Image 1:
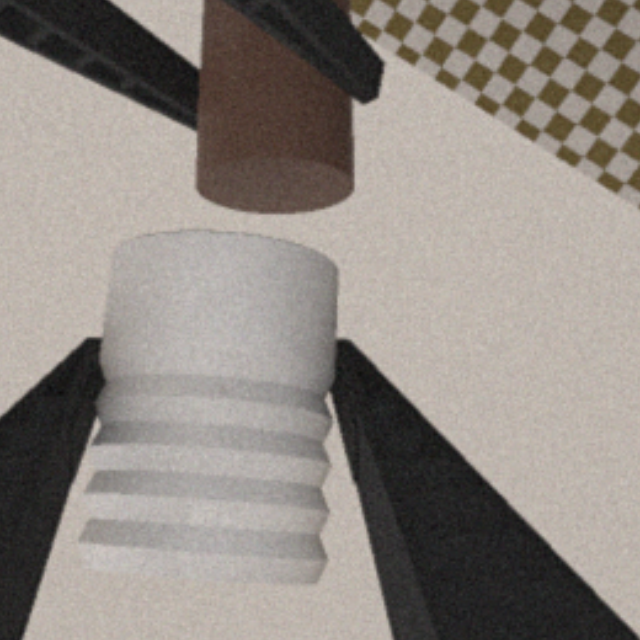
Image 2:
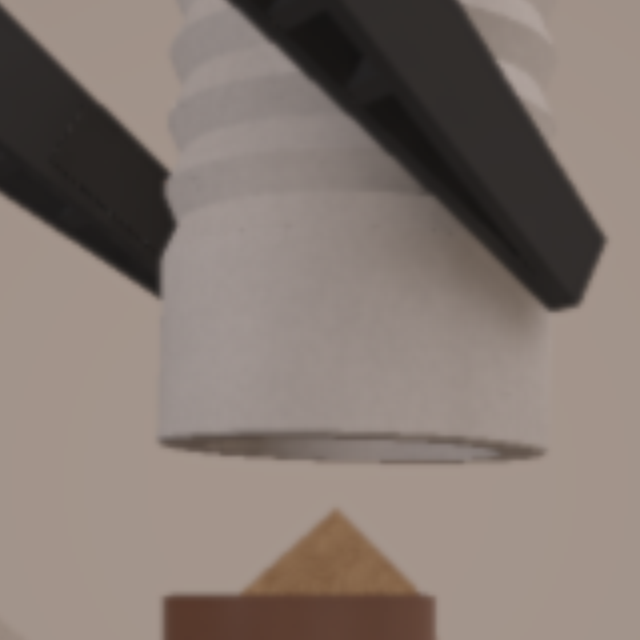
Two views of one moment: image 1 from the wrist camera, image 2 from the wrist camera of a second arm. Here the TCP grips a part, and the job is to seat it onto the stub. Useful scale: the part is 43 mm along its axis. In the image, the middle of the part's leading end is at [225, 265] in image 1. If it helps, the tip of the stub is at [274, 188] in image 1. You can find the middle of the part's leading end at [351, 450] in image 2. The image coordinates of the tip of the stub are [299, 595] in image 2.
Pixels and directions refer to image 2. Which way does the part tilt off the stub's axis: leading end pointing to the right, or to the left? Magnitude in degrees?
Left, 2°
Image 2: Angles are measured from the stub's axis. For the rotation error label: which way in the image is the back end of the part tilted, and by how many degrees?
Right, 2°
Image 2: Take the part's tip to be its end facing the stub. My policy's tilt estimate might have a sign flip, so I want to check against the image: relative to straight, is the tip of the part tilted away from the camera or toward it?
The tip is tilted away from the camera.
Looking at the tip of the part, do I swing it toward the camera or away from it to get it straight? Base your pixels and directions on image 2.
Toward
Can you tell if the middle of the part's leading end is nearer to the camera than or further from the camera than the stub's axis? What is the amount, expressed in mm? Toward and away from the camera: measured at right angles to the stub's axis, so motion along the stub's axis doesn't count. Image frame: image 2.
Nearer, 5.5 mm
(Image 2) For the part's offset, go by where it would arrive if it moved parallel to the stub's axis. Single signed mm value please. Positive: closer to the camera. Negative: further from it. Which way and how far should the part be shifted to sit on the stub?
-5.5
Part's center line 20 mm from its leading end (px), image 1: [214, 401]
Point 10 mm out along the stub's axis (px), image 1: [274, 250]
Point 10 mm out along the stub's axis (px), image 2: [299, 483]
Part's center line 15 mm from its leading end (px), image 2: [356, 278]
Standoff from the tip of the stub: 12.4 mm
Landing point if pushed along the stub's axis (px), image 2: [352, 594]
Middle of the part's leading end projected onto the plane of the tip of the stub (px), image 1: [228, 187]
